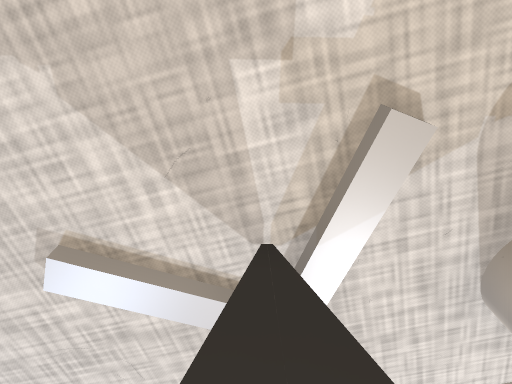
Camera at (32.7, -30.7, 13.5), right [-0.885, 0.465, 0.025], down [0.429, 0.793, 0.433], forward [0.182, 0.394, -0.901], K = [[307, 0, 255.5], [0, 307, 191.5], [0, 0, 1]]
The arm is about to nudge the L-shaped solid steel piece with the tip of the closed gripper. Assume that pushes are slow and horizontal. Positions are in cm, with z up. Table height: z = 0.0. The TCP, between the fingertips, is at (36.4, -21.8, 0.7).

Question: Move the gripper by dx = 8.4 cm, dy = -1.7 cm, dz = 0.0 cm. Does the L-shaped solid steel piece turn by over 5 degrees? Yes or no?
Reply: Yes

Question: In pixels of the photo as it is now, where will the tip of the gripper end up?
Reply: (114, 292)

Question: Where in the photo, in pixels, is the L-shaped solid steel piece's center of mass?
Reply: (253, 270)
